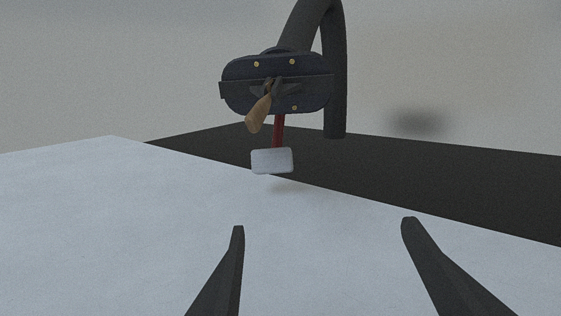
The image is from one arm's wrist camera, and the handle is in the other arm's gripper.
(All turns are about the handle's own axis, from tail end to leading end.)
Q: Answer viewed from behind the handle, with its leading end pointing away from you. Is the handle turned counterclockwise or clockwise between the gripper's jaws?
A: clockwise

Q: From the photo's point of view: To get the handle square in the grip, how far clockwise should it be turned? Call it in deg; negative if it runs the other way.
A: 18.8

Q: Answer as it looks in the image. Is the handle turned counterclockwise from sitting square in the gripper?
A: yes
